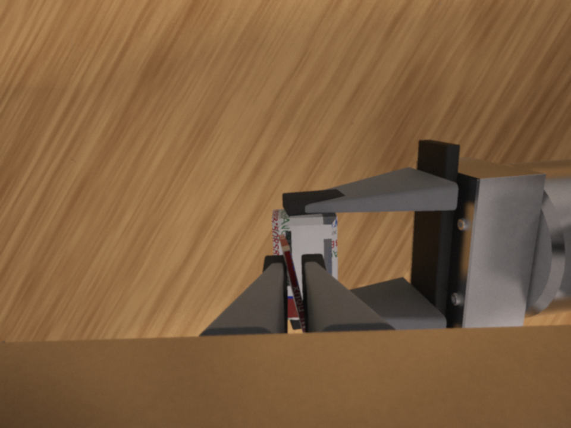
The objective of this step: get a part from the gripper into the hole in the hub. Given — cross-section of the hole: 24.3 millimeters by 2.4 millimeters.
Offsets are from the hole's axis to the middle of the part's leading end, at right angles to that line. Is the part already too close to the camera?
Yes
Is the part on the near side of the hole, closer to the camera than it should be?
Yes
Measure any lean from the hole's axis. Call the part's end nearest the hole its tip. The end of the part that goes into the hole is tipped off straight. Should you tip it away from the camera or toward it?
toward
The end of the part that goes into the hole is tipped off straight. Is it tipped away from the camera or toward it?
away
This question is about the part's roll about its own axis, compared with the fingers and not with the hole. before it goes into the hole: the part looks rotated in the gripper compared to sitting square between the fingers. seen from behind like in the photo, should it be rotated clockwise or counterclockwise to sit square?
clockwise
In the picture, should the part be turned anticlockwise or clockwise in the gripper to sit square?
clockwise
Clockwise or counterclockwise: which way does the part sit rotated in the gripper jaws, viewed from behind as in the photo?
Counterclockwise
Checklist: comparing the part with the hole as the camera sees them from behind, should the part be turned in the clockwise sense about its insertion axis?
Yes
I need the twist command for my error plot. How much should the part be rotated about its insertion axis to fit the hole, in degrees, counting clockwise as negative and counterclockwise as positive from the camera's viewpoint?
-11°
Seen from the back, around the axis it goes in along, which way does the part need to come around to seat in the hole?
Clockwise
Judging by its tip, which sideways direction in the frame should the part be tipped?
Right
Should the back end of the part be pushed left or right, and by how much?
Left, 4°
